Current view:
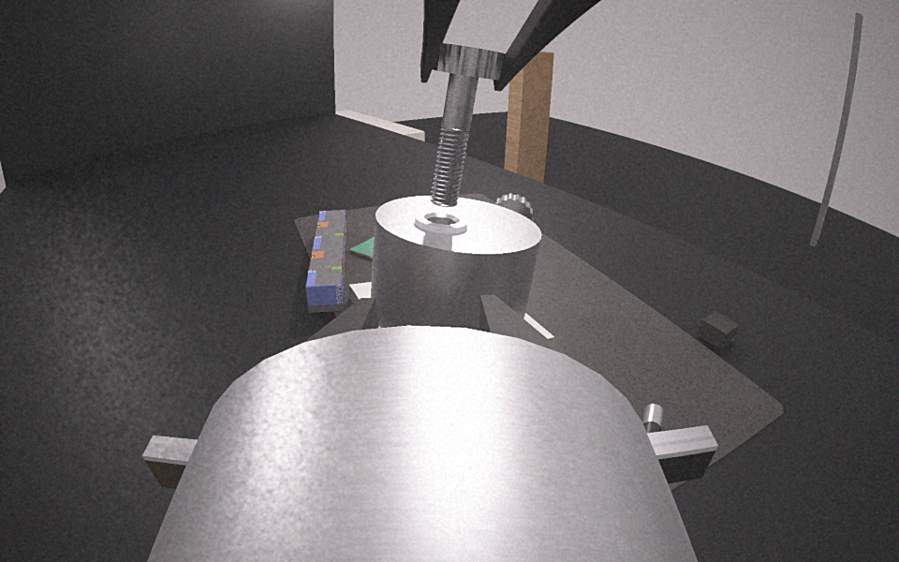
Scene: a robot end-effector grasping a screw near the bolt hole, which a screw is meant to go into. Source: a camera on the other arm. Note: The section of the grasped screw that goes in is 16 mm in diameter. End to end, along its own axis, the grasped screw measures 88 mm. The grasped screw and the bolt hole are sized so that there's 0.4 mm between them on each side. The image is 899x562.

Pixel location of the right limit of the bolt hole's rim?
(456, 220)
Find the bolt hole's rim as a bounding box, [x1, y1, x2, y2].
[427, 213, 456, 223]
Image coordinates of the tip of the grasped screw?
(443, 203)
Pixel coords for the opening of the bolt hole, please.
(441, 218)
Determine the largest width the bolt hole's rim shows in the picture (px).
29 px
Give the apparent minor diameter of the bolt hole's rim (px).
9 px
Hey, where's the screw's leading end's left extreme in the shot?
(431, 201)
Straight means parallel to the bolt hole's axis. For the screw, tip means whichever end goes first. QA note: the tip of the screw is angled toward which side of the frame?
Left
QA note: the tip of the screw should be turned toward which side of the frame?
Right
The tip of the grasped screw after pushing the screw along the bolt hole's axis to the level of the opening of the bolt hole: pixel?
(441, 218)
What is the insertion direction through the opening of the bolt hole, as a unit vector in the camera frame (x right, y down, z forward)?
[-0.12, 0.89, 0.43]
